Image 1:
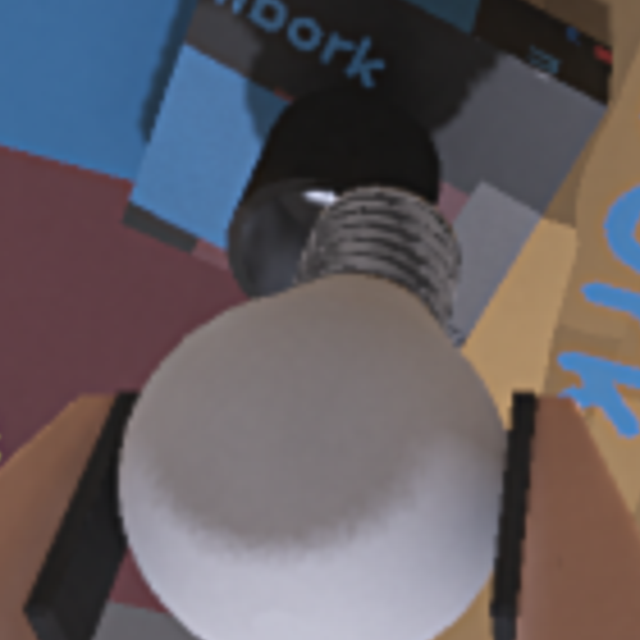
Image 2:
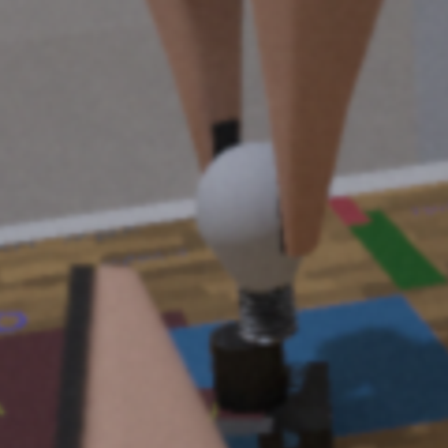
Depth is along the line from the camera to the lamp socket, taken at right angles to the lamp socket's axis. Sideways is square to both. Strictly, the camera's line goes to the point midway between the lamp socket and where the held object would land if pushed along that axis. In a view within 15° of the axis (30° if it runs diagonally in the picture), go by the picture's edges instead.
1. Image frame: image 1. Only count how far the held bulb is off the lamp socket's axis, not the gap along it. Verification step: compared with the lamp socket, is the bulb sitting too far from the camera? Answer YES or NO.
NO
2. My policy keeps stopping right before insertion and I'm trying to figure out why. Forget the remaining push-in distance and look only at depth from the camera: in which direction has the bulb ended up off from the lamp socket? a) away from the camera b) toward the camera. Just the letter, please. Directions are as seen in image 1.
b
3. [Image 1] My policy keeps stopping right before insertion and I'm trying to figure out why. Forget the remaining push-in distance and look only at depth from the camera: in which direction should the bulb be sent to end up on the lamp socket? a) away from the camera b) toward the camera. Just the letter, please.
a
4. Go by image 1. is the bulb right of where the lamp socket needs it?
yes
